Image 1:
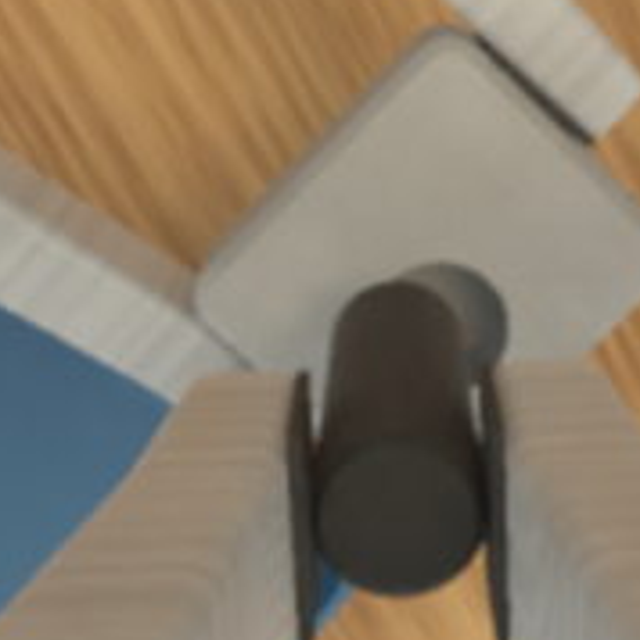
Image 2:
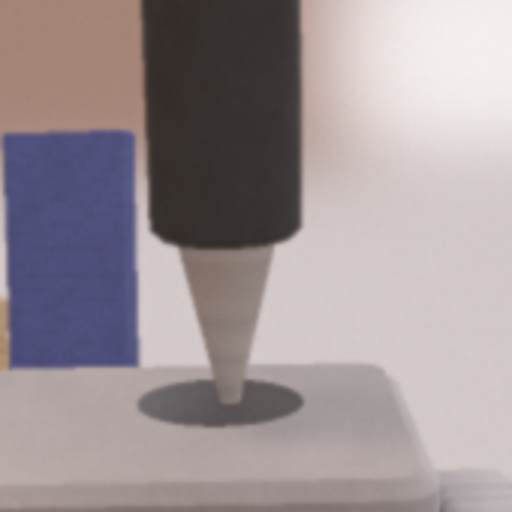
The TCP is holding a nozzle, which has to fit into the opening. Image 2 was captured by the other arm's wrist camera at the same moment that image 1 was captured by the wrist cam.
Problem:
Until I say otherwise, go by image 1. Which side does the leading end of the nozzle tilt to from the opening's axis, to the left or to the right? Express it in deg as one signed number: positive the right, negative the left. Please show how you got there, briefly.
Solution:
Leading end at [396, 305]
50 mm back along its center line: [397, 441]
If it were straight, that would be at [400, 445]
The difference has a component of 2.4 px to the left
At about 10.87 px/mm, that's 2.4 / 10.87 = 0.2 mm
Its rear end leans asin(0.2 / 50) = 0° that way
Answer: 0

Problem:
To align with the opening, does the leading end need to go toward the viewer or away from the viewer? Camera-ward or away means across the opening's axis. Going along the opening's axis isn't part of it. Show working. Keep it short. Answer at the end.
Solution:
Image 1: leading end at [396, 305], opening at [439, 329]
Image 2: leading end at [229, 400], opening at [220, 401]
Let g be the gap along the axis, d the offset away from image 1's camera, and s the offset to the right in image 1
s ≈ -5.0 mm
In image 1 it looks -3.6 mm out along the axis: 0.28 g + 0.96 d + 0.04 s = -3.6
In image 2 it looks 0.1 mm out along the axis: 0.96 g + 0.21 d + 0.19 s = 0.1
Solving: g = 2.0 mm, d = -4.1 mm
Answer: Away
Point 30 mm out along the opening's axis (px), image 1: [448, 407]
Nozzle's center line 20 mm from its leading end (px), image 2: [225, 199]
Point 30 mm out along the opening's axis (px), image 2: [213, 107]
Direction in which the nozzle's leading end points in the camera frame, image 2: [0.03, 0.96, 0.27]
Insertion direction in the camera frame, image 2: [0.02, 0.97, 0.26]
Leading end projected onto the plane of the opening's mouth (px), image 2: [230, 419]
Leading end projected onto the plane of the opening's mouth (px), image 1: [396, 301]

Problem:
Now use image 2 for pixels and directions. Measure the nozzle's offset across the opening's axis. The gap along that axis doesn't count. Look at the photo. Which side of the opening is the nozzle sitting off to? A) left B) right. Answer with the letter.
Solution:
B

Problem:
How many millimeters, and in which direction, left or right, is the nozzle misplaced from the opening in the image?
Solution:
1.0 mm, right
